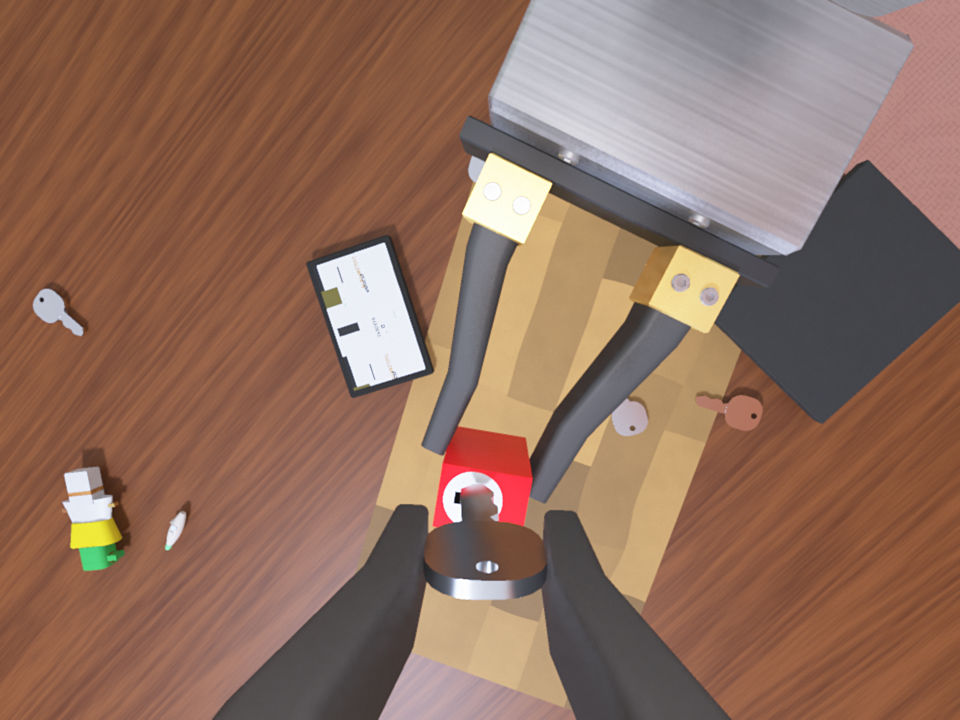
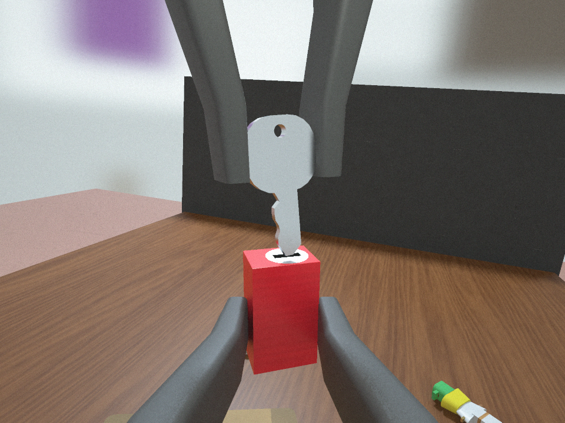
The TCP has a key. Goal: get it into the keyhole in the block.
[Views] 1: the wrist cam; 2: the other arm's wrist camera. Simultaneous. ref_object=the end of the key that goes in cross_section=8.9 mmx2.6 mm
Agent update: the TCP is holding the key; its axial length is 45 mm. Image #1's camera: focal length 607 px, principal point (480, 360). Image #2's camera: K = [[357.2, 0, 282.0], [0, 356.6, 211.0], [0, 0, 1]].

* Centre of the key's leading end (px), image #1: (477, 488)
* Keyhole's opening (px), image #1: (472, 500)
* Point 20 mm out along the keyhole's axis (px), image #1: (468, 533)
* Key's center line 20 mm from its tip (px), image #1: (481, 525)
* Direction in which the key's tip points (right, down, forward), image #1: [-0.04, -0.19, 0.98]
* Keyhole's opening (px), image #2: (286, 255)
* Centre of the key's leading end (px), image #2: (288, 254)
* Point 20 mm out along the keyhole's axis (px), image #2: (287, 198)
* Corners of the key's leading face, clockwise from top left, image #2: (283, 253), (290, 252), (293, 254), (286, 256)
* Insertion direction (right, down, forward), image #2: [-0.01, 0.97, 0.24]
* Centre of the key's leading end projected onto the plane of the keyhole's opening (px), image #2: (288, 259)
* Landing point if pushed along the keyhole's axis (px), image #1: (478, 486)
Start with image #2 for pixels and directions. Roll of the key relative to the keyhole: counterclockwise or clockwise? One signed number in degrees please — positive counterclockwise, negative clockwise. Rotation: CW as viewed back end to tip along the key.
7.4
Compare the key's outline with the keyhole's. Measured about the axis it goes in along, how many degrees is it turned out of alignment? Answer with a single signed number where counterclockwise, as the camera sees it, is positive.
+7.4 degrees
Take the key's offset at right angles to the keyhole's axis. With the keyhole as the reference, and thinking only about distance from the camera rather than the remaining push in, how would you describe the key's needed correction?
Further from the camera
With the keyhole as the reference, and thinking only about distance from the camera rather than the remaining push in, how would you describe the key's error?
Closer to the camera than the target
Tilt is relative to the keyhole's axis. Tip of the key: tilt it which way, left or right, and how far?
5.2° to the left
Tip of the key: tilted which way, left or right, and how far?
5.2° to the right
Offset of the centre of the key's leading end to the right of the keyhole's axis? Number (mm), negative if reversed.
0
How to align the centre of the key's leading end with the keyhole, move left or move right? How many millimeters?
0 mm
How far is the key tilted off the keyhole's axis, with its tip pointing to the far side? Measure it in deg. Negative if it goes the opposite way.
-0.6
